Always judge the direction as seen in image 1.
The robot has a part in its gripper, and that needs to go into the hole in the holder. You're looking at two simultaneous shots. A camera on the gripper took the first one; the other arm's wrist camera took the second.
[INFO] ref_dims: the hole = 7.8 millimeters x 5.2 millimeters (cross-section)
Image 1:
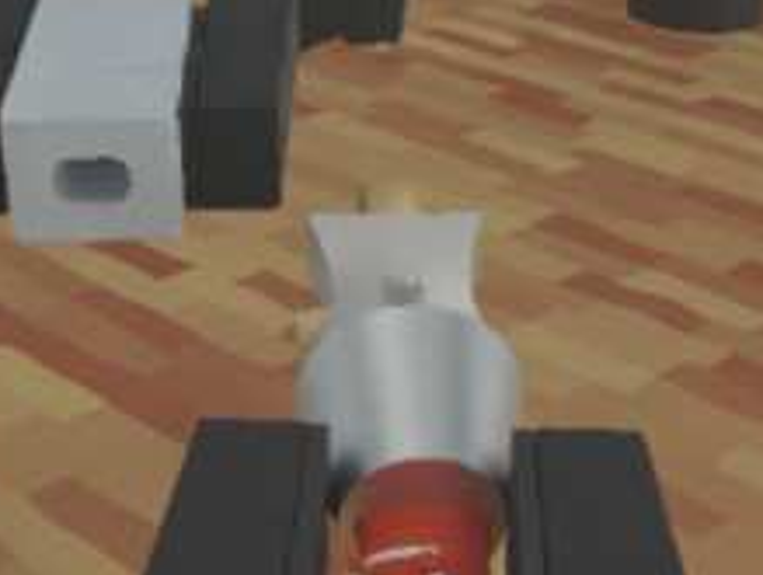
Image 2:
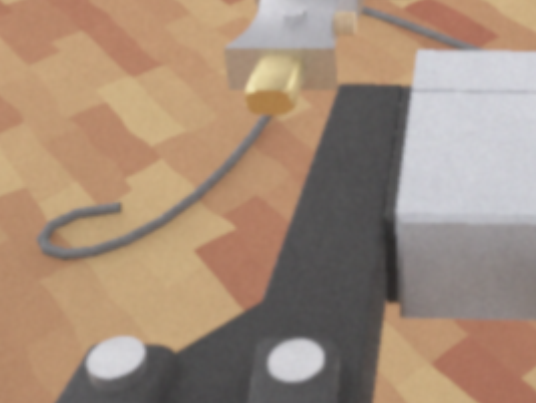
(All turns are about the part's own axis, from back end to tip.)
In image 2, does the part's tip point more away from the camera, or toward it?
Toward

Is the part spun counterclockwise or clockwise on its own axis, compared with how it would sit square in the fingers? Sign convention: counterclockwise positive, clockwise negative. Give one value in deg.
0
